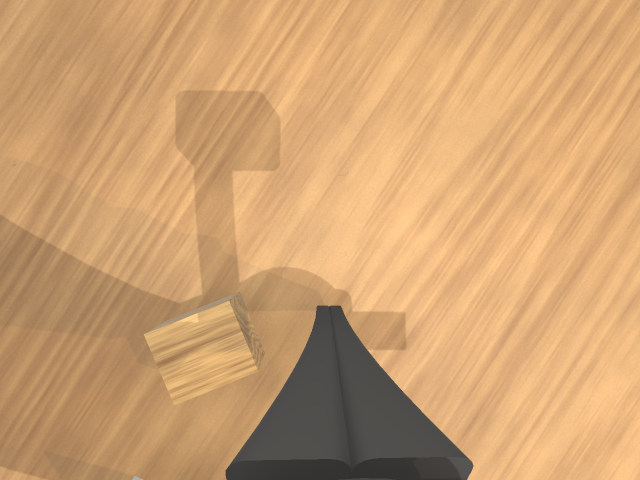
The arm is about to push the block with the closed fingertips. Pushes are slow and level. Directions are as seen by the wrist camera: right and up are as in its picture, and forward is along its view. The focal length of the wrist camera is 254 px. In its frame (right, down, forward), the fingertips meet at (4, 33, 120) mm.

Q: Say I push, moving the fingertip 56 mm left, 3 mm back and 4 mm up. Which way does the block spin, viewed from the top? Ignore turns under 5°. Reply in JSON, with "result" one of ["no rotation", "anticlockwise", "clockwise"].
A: {"result": "anticlockwise"}
